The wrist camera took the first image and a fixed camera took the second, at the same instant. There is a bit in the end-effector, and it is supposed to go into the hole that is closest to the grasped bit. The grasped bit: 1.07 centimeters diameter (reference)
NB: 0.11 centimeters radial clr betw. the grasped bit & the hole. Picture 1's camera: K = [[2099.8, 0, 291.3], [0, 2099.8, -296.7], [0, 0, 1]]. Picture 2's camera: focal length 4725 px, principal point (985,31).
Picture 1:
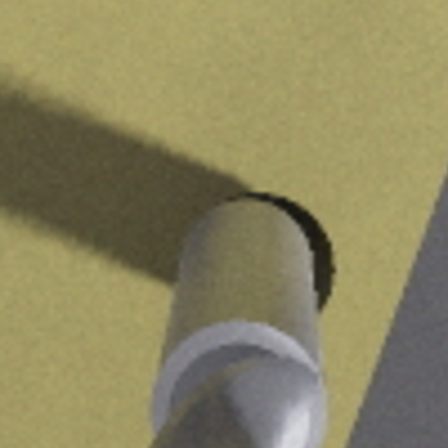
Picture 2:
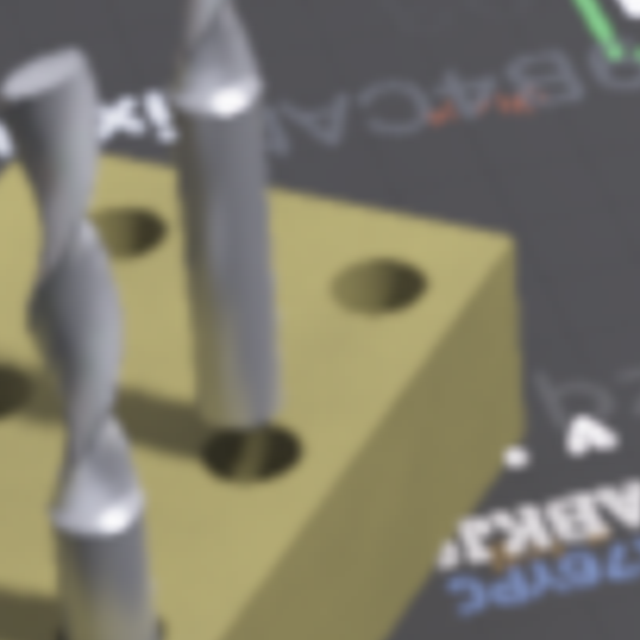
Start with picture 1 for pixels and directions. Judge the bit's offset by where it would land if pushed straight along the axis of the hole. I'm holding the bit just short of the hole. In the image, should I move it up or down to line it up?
down
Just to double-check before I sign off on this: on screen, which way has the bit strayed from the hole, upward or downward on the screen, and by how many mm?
Upward, 1.7 mm
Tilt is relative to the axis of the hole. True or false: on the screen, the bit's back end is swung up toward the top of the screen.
True
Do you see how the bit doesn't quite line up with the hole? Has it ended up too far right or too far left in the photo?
It's ended up too far left.
